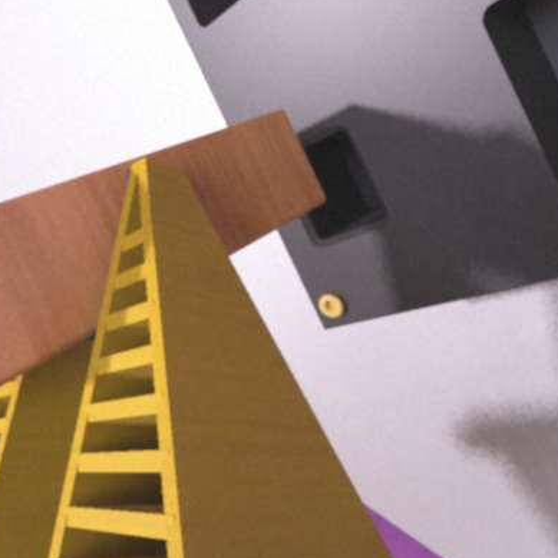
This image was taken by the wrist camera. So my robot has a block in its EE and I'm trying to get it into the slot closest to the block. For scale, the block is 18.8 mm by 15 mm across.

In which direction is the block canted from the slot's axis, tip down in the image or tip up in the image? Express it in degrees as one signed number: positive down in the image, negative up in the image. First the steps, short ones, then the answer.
Tip at (274, 169)
50 mm back along its center line: (80, 256)
If it were straight, that would be at (82, 259)
The difference has a component of 2.9 px up in the image
At about 7.27 px/mm, that's 2.9 / 7.27 = 0.4 mm
Its tail end leans asin(0.4 / 50) = 0° that way
Answer: 0
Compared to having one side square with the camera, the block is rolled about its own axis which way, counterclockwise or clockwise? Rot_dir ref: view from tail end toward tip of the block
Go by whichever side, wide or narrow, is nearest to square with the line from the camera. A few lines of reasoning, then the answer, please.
Across its tip, its midline runs from (254, 127) to (294, 212)
Square to the camera, that would run from (255, 126) to (293, 213)
So it's rolled about 2° counterclockwise
Answer: Counterclockwise
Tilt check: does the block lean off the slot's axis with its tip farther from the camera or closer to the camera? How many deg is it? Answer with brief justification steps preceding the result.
If it were straight, the block would be seen about 34° from end-on
It's seen about 34° from end-on
Its tail end leans 34 - 34 = 0°
Answer: 0°
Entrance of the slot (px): (328, 189)
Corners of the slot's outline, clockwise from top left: (277, 161), (340, 129), (384, 219), (317, 243)
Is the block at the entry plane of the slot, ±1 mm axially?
No
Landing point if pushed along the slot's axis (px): (310, 153)
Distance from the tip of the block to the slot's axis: 8.3 mm
